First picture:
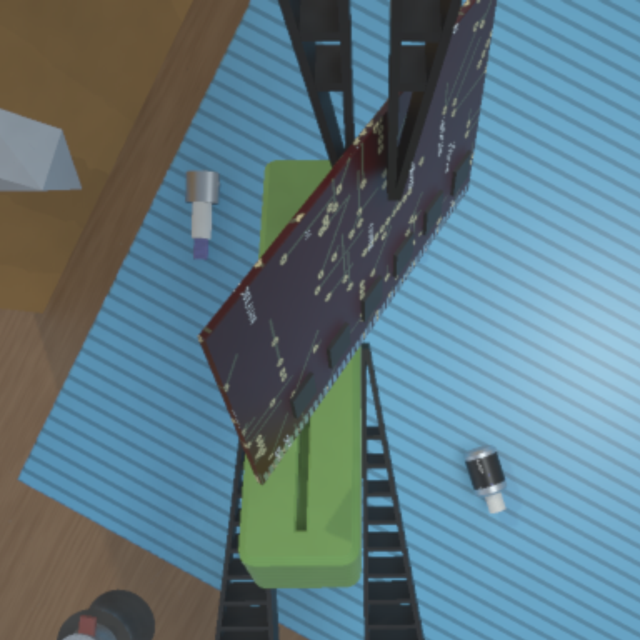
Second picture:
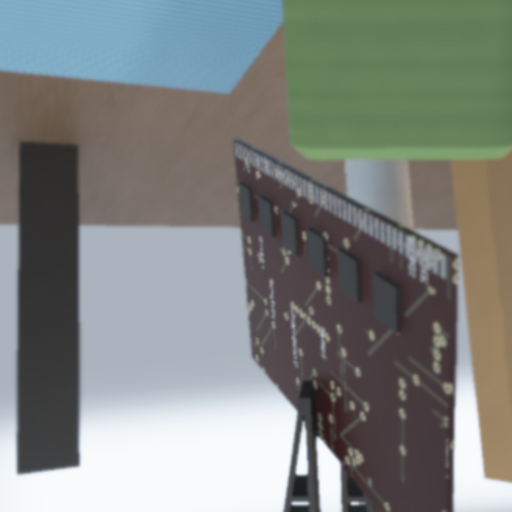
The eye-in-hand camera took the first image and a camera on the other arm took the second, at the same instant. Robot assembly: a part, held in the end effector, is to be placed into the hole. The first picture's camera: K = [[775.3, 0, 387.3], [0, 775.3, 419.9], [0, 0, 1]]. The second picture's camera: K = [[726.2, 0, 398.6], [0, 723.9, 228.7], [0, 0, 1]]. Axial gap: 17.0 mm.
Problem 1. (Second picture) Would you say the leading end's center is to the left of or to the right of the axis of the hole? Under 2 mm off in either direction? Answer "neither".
left
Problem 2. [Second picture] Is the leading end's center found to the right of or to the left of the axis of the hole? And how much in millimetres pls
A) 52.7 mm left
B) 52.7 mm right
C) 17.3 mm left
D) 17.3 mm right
C
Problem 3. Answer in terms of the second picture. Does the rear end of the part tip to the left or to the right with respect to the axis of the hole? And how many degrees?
0°
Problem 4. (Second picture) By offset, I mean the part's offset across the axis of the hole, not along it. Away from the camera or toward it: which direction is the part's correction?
Away from the camera.
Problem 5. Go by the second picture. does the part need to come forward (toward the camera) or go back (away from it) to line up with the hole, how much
back, 0.8 mm
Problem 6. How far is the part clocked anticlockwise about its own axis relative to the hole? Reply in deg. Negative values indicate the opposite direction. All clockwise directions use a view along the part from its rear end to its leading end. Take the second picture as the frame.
-31
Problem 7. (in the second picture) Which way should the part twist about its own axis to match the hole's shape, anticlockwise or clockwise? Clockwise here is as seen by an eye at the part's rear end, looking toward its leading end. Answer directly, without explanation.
anticlockwise
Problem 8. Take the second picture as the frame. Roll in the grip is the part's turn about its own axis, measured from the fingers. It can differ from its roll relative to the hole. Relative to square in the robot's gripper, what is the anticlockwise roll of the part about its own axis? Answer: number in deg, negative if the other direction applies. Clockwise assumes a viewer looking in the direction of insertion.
-31
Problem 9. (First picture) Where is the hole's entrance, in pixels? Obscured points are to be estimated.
(307, 351)
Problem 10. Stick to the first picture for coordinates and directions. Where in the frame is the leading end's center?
(372, 323)
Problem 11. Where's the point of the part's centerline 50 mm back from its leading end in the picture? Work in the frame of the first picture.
(370, 176)
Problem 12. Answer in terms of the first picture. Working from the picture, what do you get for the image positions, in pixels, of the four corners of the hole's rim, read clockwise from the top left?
(307, 210), (316, 210), (306, 523), (295, 523)
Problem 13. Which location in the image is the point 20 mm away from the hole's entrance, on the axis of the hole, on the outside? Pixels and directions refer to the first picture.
(300, 309)
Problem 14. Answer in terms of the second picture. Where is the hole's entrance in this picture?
(402, 93)
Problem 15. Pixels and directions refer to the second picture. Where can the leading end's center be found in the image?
(315, 181)
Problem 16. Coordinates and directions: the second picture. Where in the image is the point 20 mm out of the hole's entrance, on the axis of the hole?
(402, 192)
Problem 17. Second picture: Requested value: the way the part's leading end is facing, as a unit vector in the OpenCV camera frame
[-0.01, -0.95, -0.33]
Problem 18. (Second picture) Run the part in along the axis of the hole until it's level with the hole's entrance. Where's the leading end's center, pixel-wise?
(311, 95)
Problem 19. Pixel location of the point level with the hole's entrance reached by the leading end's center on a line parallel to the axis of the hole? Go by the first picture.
(372, 357)
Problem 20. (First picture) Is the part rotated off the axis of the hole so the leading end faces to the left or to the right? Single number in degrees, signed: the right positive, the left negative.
0
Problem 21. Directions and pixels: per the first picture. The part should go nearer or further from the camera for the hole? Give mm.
Further, 3.4 mm.
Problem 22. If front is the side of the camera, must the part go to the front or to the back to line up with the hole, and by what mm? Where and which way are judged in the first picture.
To the back, 3.4 mm.
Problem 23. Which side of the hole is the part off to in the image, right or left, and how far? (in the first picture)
Right, 17.0 mm
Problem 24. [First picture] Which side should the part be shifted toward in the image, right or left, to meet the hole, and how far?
Left, 17.0 mm
